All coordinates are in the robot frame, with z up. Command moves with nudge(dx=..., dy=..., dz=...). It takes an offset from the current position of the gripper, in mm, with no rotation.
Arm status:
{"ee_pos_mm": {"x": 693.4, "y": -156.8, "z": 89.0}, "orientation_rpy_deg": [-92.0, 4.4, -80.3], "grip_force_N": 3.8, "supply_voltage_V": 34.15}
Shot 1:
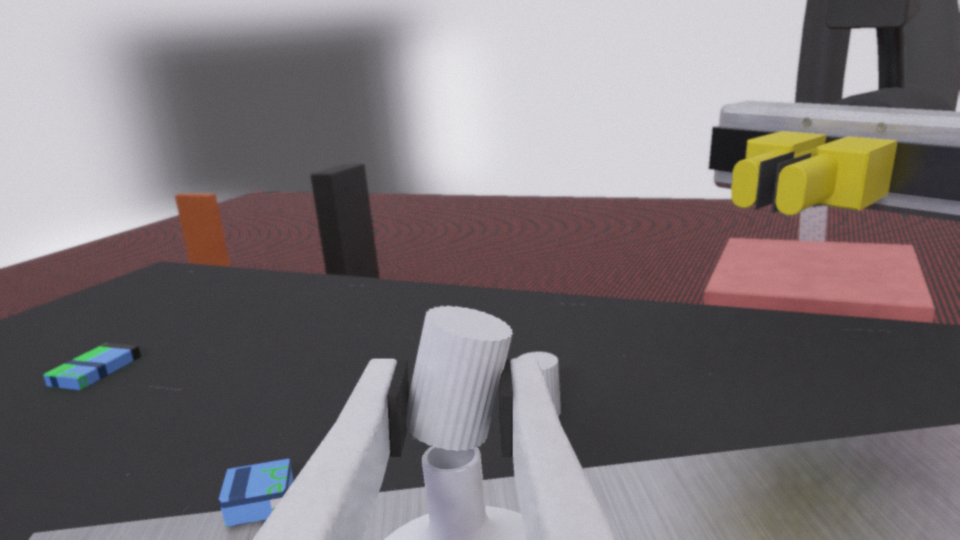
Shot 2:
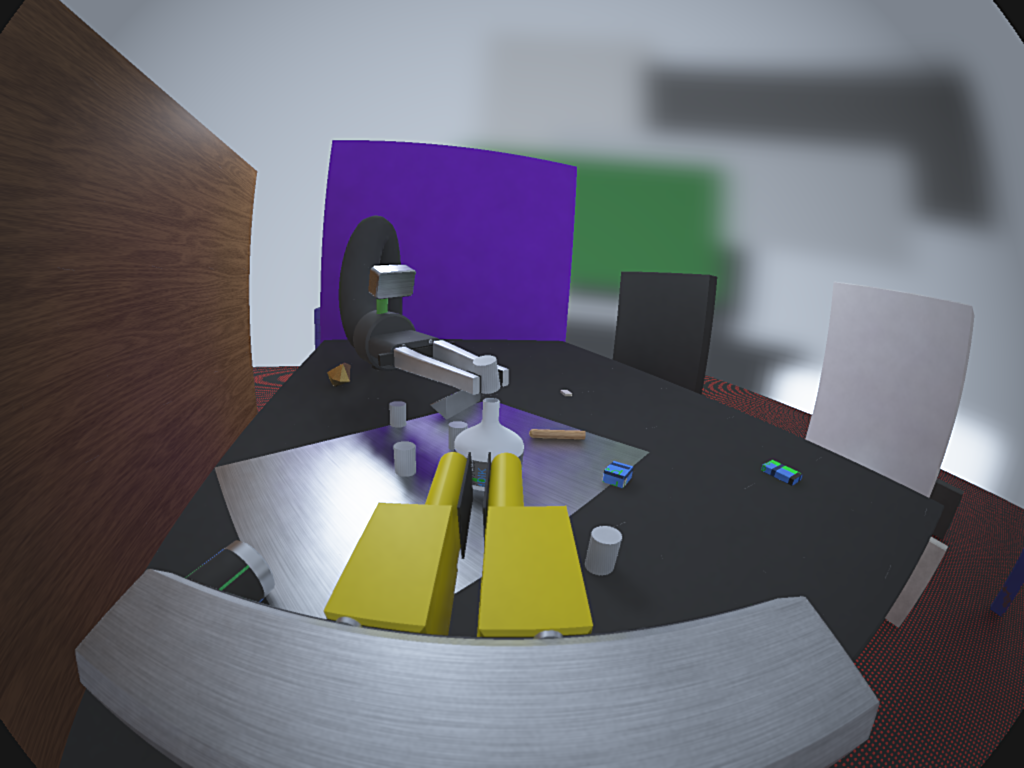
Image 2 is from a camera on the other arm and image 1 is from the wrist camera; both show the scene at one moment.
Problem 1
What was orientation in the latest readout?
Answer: [-92.0, 4.4, -80.3]

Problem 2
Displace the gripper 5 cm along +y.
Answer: nudge(dx=0.0, dy=50.0, dz=0.0)
